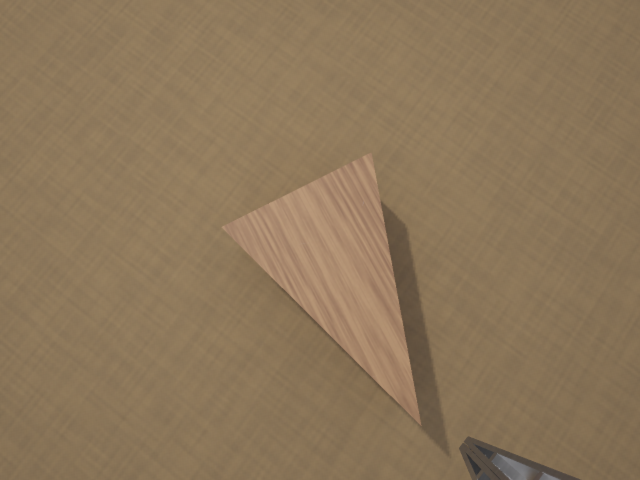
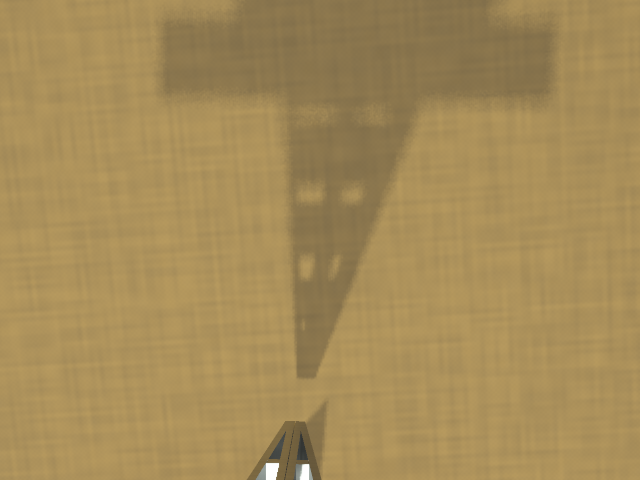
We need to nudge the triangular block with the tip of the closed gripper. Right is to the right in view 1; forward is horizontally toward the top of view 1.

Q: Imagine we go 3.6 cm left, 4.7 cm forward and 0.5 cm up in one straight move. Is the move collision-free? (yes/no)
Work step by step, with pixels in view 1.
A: Path of the gripper's tip: (472, 450) to (386, 337)
Height above the table: 2.0 cm to 2.5 cm
After 3.1 cm, a finger hits the triangular block at (417, 403).
Answer: no
